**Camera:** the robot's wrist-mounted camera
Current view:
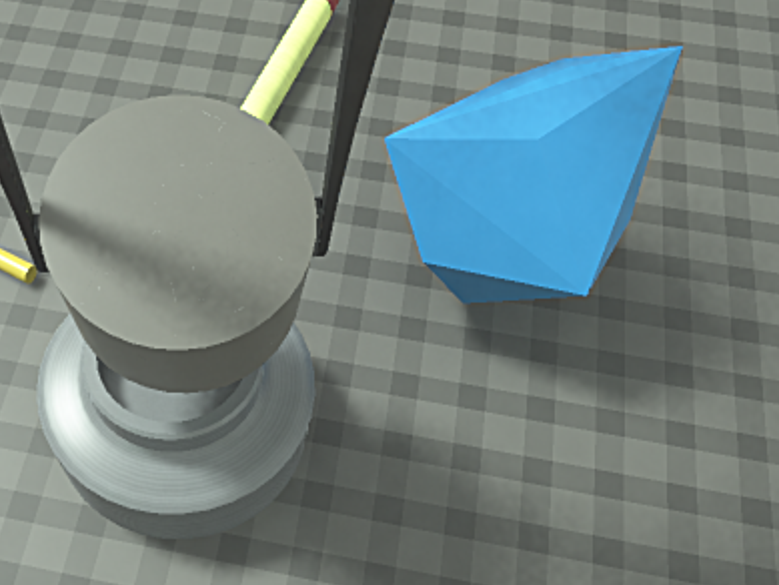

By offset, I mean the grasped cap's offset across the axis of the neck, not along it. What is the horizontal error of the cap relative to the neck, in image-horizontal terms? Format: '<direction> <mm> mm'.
right 5.6 mm

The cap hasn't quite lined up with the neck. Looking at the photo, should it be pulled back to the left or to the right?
It should be pulled back to the left.

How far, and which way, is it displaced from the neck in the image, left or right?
5.6 mm right

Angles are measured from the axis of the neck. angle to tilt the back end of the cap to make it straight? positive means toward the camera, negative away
-11°

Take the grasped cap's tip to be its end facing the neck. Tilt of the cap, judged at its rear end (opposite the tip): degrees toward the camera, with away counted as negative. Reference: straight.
11°

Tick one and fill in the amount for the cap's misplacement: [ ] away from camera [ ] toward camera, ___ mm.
Away from camera, 1.7 mm

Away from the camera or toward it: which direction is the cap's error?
Away from the camera.

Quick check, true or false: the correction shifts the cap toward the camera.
True
